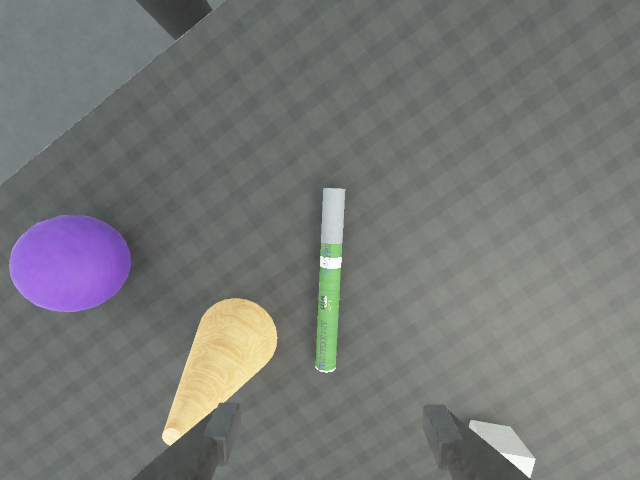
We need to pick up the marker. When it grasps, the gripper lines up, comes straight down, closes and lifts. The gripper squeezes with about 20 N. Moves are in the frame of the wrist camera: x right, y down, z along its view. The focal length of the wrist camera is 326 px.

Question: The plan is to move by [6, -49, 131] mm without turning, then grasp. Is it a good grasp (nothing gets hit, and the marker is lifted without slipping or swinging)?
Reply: No.

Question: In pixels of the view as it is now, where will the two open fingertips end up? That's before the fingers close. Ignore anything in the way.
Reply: [292, 253] and [374, 252]

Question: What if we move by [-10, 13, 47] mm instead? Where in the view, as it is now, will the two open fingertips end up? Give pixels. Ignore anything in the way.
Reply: [244, 387] and [369, 389]

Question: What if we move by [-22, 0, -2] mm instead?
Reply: [172, 417] and [354, 419]

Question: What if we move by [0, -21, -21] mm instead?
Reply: [222, 378] and [446, 380]
